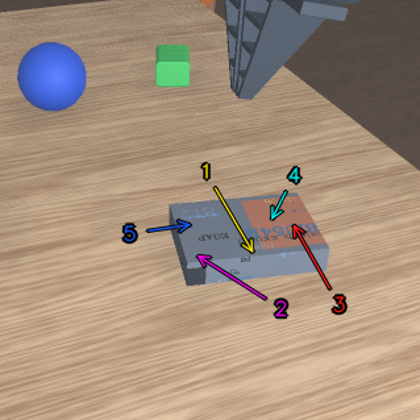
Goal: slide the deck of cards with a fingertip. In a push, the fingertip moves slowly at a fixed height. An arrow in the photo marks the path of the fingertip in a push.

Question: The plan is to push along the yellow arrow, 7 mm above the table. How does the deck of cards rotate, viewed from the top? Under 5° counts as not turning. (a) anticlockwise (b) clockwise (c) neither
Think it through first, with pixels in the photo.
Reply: The push goes from (215, 187) to (252, 251).
In the photo, it goes mostly down.
The center of mass is at (245, 236).
The push's line passes through the center of mass.
Pushing down, through the center of mass, slides it with almost no turn.
Answer: c
